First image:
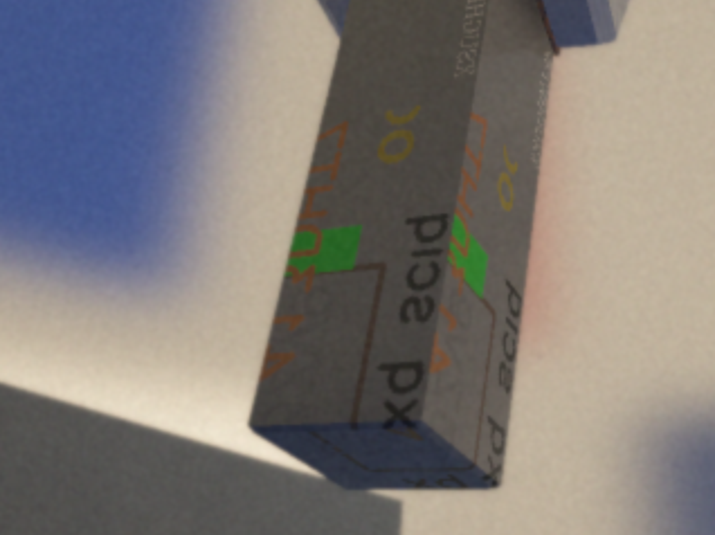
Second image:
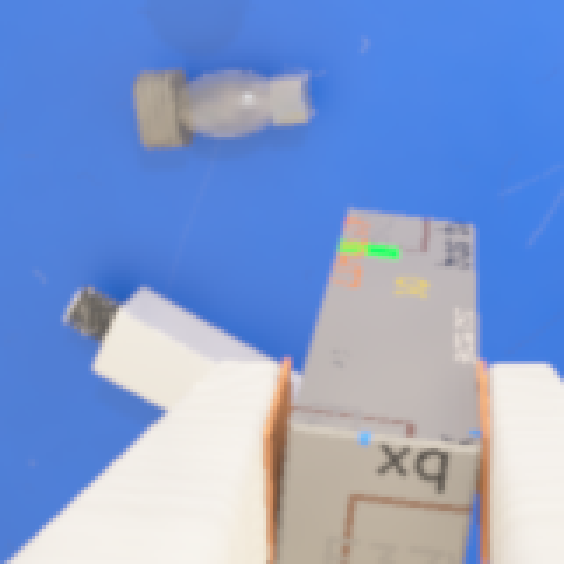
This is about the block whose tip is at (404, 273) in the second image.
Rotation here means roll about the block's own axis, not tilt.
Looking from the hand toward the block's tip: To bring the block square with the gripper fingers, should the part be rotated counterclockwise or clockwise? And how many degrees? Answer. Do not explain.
Counterclockwise, 7 degrees
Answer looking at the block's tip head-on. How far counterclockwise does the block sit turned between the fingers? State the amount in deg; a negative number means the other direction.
7
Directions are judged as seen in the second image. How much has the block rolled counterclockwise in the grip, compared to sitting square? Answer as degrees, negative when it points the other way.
-7
